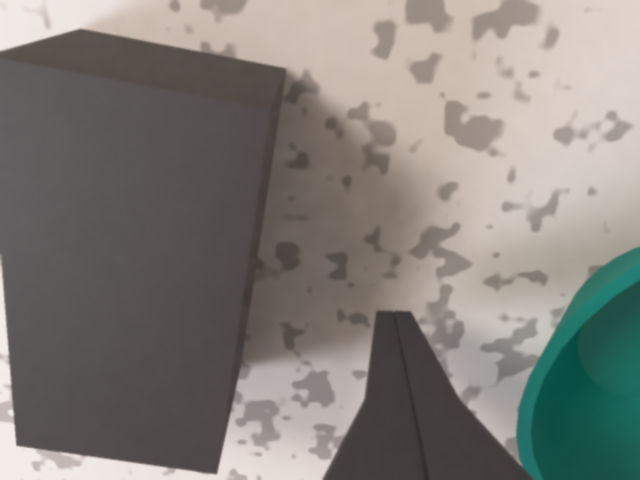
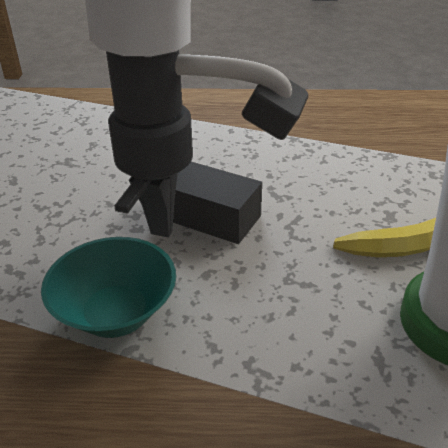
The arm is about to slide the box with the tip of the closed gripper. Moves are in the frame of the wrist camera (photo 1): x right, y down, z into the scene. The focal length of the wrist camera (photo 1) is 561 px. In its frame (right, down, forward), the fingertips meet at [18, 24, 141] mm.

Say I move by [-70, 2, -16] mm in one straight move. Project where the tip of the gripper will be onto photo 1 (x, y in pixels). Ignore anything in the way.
[84, 358]

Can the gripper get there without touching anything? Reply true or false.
false

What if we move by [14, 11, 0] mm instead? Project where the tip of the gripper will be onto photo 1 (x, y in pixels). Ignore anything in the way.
[446, 379]

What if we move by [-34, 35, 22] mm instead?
[265, 444]

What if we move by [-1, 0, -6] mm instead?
[391, 340]
